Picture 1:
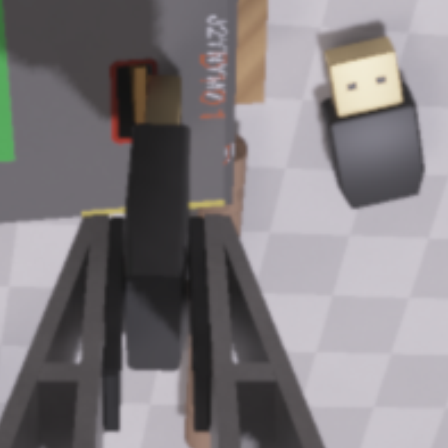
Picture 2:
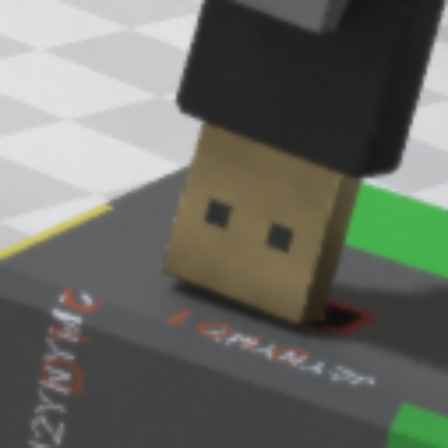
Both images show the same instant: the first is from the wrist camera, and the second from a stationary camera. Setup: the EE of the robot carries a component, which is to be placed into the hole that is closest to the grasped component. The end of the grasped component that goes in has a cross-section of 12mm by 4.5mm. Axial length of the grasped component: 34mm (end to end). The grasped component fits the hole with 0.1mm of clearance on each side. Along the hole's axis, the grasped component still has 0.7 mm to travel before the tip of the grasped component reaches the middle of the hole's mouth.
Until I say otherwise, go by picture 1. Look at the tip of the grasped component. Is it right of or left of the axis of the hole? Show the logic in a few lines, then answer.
Leading end at (164, 111), hole at (134, 101)
Gap along the axis ≈ 0.7 mm
Pushed straight in, it lands at (164, 108)
Its miss has a component of 28.4 px right
Scale that way ≈ 7.62 px/mm
Offset = 28.4 / 7.62 = 3.7 mm
Final answer: right
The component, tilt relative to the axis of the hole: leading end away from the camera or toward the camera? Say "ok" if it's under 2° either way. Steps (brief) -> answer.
If it were straight, the component would be seen about 41° from end-on
It's seen about 38° from end-on
Its tail end leans 41 - 38 = 3° toward the camera, so its leading end points away from the camera
Final answer: away
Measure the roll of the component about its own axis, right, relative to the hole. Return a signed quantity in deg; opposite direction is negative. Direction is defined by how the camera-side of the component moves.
+1
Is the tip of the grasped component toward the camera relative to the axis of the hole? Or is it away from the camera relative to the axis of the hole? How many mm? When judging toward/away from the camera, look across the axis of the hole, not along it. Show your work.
Picture 1: leading end at (164, 111), hole at (134, 101)
Picture 2: leading end at (241, 296), hole at (280, 299)
Let g be the gap along the axis, d the offset away from picture 1's camera, and s the offset to the right in picture 1
s ≈ 3.7 mm
In picture 1 it looks 1.8 mm out along the axis: 0.65 g + 0.76 d - 0.01 s = 1.8
In picture 2 it looks -0.3 mm out along the axis: 0.95 g + 0.1 d - 0.31 s = -0.3
Solving: g = 0.7 mm, d = 1.8 mm
Final answer: away, 1.8 mm
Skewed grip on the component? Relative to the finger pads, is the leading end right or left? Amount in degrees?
right, 2°
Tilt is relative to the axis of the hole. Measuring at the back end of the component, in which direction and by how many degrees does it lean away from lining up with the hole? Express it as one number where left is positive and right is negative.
+8°
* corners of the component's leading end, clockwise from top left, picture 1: (147, 73), (182, 74), (181, 149), (147, 148)
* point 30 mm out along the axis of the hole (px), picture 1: (157, 287)
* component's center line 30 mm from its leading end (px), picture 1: (155, 291)
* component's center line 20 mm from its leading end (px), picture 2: (313, 39)
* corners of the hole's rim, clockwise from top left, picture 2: (195, 282), (223, 268), (366, 316), (338, 330)
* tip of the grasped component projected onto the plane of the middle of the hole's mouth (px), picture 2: (239, 305)
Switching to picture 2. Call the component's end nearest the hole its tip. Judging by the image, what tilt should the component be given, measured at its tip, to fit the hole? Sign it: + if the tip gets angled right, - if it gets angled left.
6°
